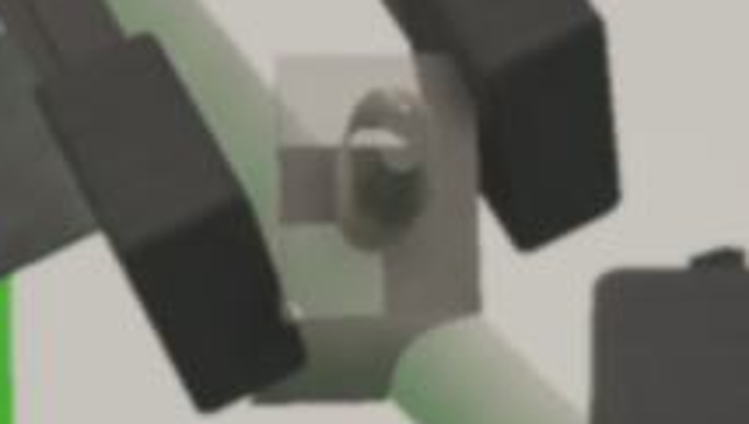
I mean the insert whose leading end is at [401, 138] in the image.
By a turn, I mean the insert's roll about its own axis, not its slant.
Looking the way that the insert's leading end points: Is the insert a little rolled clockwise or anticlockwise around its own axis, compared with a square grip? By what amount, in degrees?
Anticlockwise, 25.6 degrees

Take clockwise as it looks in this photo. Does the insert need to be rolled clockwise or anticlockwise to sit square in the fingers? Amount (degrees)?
Anticlockwise, 25.6 degrees

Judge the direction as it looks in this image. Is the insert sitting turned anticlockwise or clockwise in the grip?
Clockwise
